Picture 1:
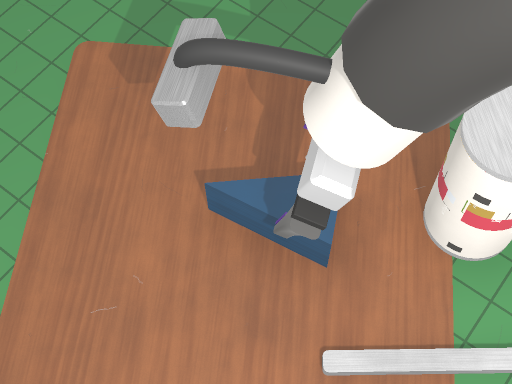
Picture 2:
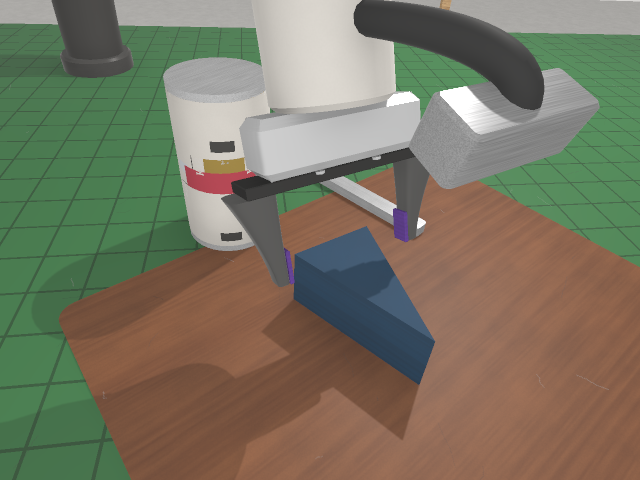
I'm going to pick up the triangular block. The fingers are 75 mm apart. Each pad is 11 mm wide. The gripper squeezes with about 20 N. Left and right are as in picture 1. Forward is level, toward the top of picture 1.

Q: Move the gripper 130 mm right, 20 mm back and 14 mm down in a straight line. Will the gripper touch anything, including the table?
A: Yes
